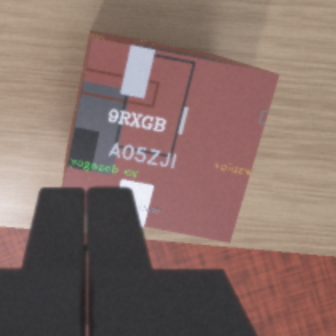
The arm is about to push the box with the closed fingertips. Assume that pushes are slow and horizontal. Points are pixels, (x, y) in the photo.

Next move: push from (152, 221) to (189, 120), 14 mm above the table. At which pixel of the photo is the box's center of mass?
(149, 119)

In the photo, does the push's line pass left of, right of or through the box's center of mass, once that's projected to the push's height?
Right of it

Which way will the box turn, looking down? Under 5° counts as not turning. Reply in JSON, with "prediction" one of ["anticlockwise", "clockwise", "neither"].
{"prediction": "anticlockwise"}
